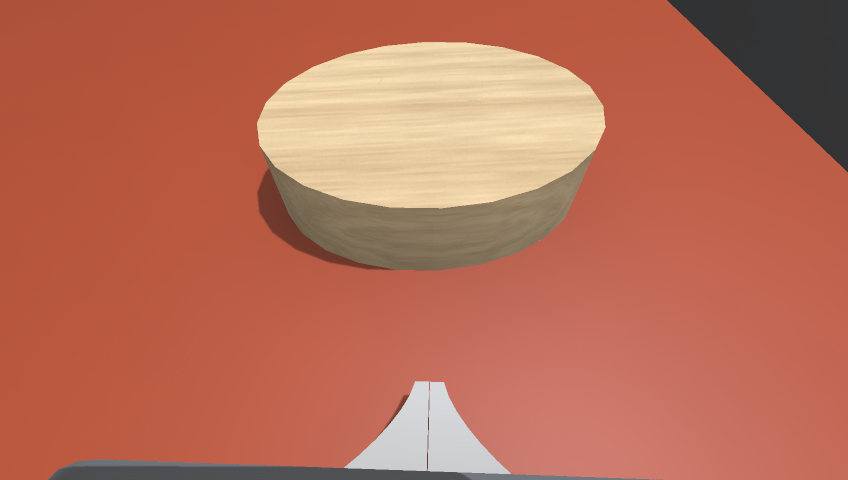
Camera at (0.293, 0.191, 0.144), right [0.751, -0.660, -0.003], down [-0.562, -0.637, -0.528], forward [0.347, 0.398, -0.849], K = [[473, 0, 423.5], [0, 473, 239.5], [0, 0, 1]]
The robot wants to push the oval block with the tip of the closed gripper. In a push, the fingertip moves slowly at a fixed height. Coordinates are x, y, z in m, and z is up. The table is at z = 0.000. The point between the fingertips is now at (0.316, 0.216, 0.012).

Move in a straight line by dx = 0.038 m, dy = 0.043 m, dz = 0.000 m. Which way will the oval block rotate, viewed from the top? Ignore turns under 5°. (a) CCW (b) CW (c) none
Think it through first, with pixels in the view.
The push goes from (429, 388) to (427, 216).
In the view, it goes mostly up.
The center of mass is at (431, 153). Projected to the push's height, it's at (431, 166).
The push's line passes through the center of mass.
Pushing up, through the center of mass, slides it with almost no turn.
Answer: c
